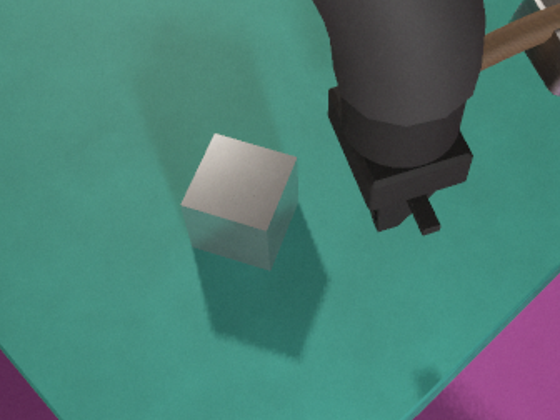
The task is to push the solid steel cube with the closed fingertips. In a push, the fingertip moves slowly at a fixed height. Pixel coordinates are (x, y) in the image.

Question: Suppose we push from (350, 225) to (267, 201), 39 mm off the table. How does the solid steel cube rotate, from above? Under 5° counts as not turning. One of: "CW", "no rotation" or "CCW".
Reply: no rotation
